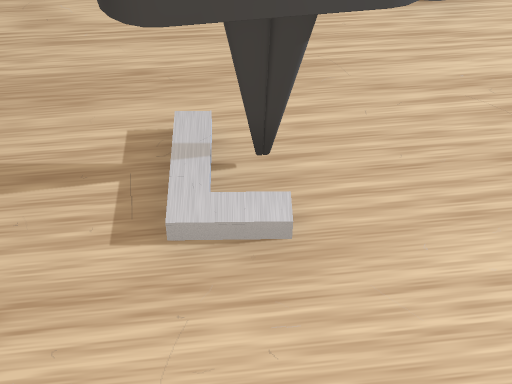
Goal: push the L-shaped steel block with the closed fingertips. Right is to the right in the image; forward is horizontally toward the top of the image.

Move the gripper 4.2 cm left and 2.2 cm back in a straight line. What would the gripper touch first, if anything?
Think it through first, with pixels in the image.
Path of the gripper's tip: (262, 153) to (183, 180)
Height above the table: 0.8 cm to 0.8 cm
After 2.7 cm, a finger hits the L-shaped steel block at (209, 160).
Answer: The L-shaped steel block
